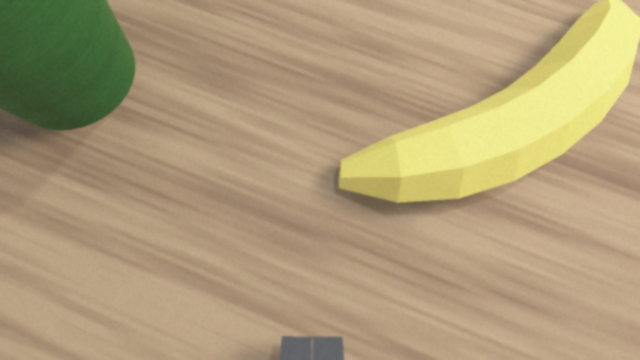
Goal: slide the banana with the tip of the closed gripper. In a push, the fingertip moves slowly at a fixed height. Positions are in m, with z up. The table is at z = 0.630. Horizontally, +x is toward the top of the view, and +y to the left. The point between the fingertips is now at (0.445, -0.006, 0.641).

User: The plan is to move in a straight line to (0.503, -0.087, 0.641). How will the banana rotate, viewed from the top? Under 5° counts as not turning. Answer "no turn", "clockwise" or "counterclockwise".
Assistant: no turn

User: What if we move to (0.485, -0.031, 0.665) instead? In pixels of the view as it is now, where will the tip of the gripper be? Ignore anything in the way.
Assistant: (414, 183)
